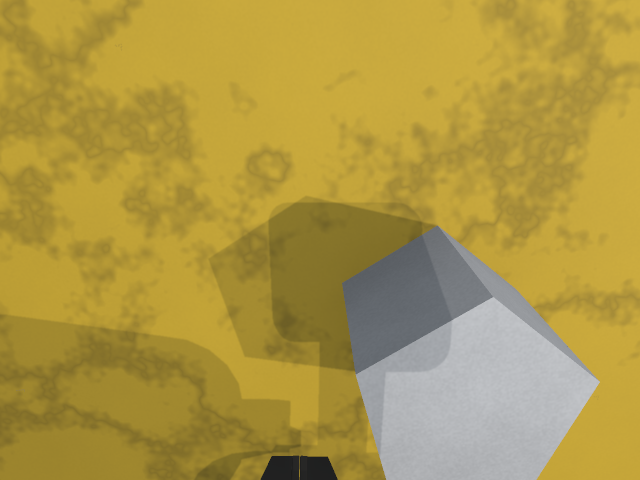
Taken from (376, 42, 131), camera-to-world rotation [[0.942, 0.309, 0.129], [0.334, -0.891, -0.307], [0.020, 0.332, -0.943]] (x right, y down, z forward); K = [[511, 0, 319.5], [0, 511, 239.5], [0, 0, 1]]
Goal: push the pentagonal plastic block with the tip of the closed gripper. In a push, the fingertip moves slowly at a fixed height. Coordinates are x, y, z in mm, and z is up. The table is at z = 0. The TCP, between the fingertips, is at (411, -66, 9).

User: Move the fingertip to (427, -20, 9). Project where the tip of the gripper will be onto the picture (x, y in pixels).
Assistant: (411, 350)

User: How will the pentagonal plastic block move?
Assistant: It slides along with almost no turn.
